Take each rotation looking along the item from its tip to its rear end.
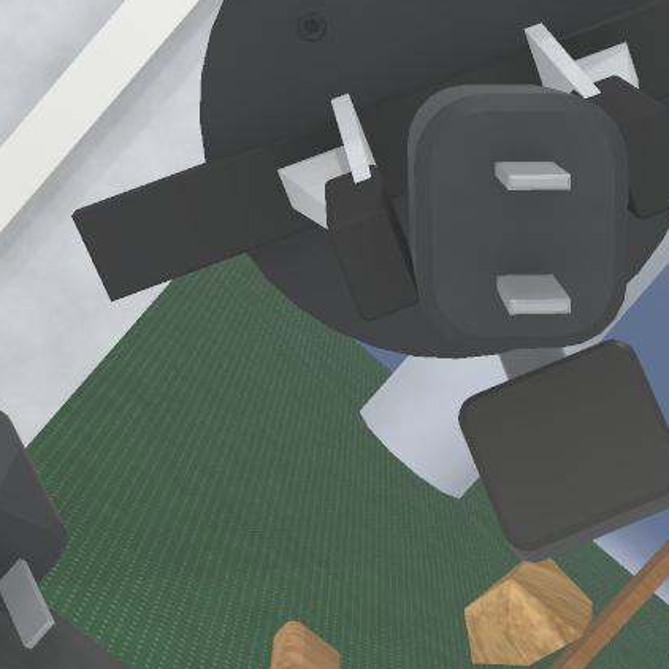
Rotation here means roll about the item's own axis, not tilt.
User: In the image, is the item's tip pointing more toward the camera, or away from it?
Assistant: Toward
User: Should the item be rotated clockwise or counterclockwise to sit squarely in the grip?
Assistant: Counterclockwise
